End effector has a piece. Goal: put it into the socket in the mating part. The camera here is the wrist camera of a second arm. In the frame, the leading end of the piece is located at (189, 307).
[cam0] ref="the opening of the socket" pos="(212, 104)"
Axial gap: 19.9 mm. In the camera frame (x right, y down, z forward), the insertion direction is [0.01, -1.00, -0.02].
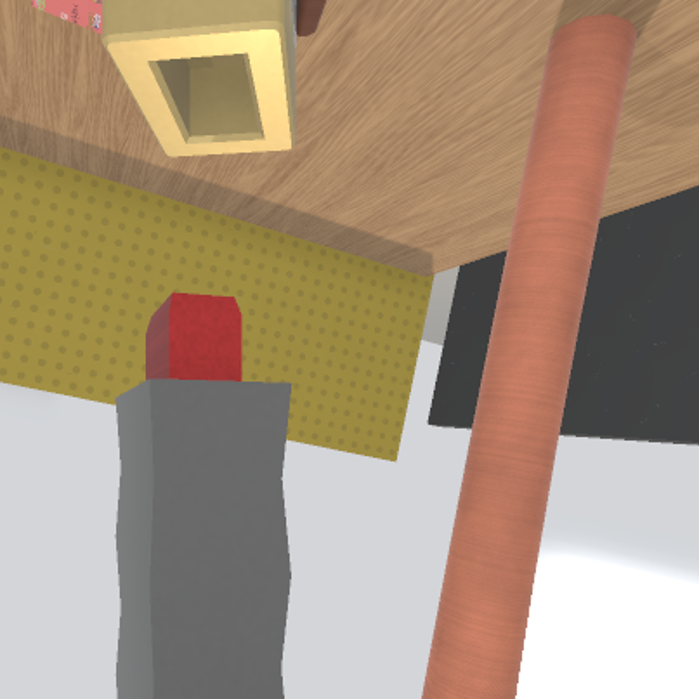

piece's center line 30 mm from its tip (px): (189, 629)
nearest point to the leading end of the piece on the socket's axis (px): (211, 312)
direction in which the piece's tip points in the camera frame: [0.00, -1.00, -0.01]
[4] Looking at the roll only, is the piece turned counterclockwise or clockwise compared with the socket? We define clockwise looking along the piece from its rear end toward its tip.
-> clockwise
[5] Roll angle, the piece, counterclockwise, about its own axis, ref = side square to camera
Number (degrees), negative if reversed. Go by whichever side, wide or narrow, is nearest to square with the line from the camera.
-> -13
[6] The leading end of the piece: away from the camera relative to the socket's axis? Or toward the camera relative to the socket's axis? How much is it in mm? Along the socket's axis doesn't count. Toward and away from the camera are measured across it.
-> toward, 2 mm
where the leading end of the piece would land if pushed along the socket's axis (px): (190, 91)
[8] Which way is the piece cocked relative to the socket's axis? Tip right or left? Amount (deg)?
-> 0°
